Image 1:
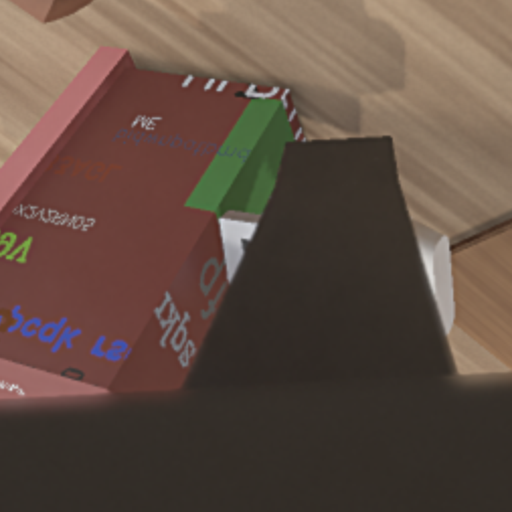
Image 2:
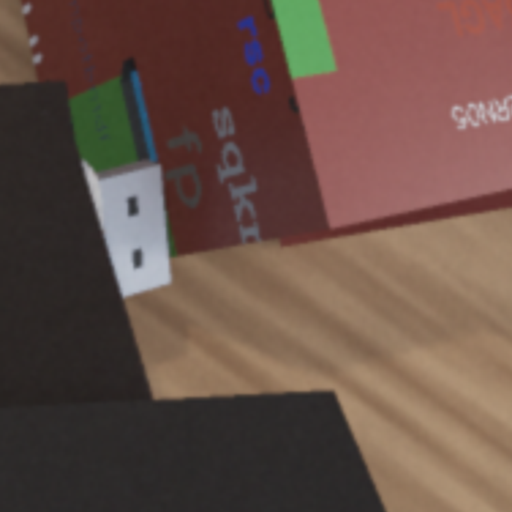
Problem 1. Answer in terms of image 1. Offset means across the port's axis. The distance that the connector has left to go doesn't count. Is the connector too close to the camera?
Yes.

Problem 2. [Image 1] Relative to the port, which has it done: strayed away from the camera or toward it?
toward

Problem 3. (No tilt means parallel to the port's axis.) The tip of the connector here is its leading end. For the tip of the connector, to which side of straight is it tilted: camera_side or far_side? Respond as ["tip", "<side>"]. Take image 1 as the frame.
["tip", "far_side"]

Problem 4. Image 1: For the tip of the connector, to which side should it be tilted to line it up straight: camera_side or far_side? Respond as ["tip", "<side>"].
["tip", "camera_side"]

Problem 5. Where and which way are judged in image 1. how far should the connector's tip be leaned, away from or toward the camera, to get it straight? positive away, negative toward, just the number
-3°

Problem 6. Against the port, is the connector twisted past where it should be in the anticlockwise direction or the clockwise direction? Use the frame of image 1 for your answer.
clockwise

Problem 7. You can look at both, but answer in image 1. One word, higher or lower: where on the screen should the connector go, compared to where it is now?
lower

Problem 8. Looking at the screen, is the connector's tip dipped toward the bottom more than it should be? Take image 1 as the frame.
Yes

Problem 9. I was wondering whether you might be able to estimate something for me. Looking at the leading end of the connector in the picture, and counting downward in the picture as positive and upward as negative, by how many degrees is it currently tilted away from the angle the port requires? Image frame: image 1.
+2°

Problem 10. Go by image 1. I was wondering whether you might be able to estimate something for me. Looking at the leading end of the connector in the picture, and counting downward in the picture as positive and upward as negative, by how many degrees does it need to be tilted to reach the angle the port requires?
-2°
